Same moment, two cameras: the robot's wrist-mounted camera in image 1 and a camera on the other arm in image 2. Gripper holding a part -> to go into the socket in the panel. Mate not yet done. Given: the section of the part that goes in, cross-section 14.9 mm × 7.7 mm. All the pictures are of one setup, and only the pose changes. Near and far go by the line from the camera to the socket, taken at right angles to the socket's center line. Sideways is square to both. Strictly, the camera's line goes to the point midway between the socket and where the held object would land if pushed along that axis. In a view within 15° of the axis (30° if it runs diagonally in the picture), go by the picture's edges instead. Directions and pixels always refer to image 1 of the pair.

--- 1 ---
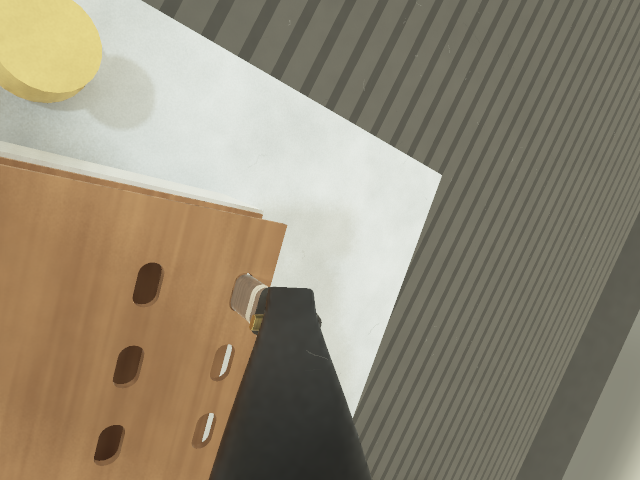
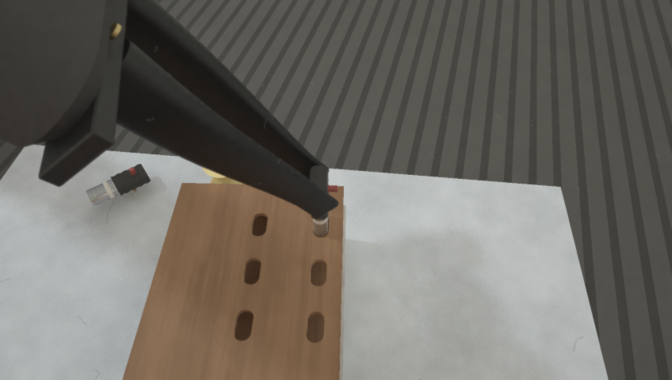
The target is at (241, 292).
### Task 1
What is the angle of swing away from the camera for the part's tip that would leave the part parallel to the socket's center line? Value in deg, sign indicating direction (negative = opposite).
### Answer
0

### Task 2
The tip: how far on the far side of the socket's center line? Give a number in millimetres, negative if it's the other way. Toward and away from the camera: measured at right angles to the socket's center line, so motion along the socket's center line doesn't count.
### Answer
-0.2

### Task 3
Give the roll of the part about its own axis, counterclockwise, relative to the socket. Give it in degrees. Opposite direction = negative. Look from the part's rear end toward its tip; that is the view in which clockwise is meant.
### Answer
0

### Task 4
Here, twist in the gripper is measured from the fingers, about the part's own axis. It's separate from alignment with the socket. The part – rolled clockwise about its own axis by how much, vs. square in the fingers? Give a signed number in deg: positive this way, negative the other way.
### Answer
15

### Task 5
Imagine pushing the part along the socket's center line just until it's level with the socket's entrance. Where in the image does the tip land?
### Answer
(241, 291)

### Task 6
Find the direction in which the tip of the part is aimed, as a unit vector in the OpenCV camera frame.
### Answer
[-0.60, -0.26, 0.76]

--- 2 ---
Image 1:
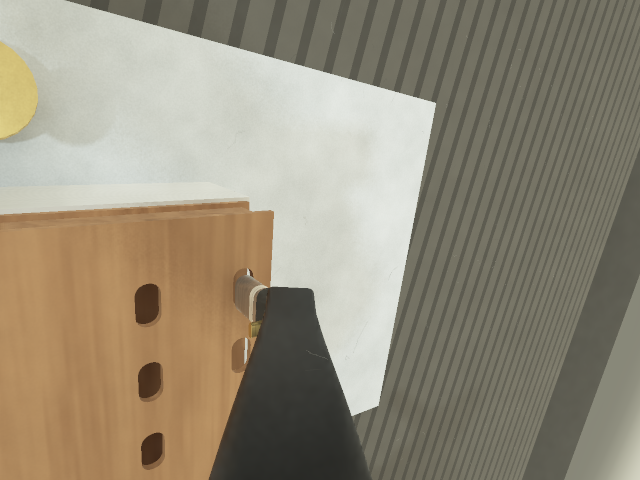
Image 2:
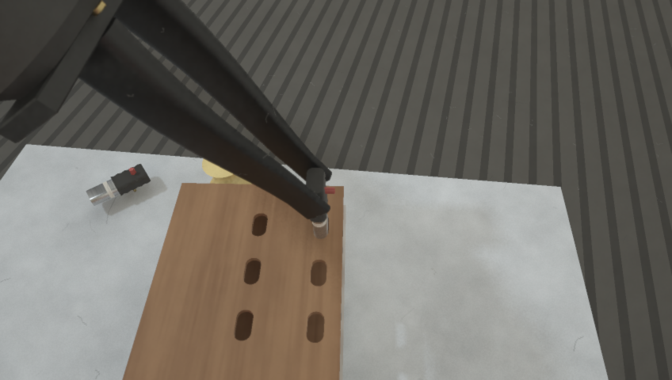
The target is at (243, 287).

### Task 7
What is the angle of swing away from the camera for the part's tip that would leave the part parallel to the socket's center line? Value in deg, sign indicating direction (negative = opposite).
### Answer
-2

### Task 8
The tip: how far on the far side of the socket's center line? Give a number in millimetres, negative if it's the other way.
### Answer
1.4

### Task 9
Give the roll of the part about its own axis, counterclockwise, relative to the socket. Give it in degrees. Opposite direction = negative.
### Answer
0

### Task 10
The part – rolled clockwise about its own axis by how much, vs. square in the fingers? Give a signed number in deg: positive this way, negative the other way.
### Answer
0

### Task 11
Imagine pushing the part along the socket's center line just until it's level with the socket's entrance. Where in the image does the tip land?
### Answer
(243, 292)

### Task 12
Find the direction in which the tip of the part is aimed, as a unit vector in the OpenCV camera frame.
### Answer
[-0.57, -0.25, 0.78]

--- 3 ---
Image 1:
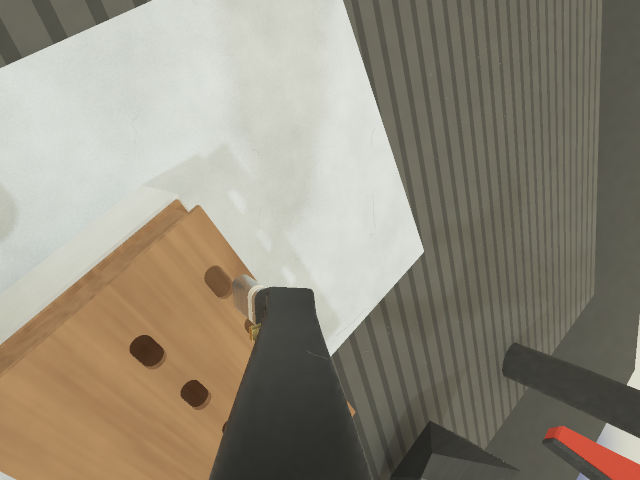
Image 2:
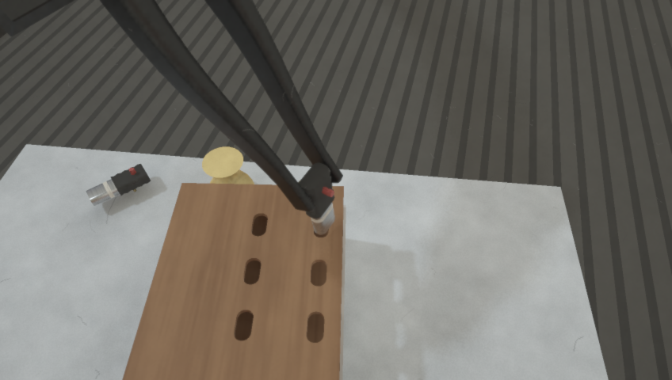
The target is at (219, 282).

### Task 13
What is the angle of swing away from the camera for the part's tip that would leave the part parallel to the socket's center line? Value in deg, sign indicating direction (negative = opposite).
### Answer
-1

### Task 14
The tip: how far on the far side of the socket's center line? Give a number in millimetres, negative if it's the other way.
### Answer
5.1

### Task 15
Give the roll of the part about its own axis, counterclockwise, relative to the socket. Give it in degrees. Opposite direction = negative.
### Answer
-31

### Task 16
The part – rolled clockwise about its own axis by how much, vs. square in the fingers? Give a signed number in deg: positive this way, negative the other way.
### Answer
-5

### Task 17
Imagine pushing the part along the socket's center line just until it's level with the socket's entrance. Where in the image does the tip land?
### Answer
(230, 285)

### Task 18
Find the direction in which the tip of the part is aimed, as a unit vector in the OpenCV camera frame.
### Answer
[-0.60, -0.26, 0.76]

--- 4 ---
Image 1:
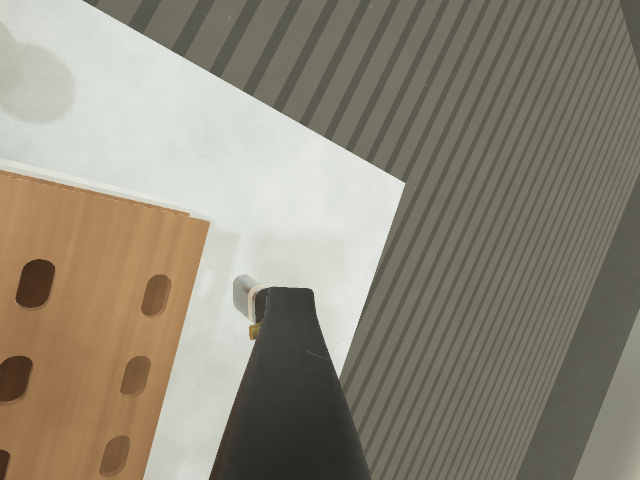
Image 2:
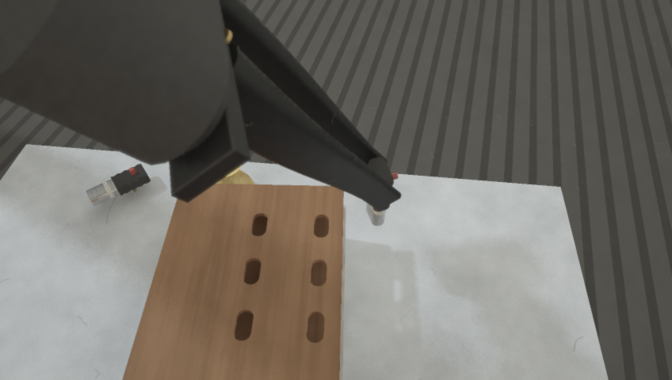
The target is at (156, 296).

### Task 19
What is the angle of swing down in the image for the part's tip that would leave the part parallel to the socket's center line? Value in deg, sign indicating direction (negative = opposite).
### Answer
3

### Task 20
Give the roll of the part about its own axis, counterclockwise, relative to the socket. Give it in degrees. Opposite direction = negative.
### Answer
20

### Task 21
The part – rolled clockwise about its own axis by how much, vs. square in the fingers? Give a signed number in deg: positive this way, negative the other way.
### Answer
-3

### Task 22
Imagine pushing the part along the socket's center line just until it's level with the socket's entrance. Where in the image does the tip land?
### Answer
(237, 289)

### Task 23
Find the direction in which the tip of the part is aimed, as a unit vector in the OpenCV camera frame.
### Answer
[-0.60, -0.26, 0.76]
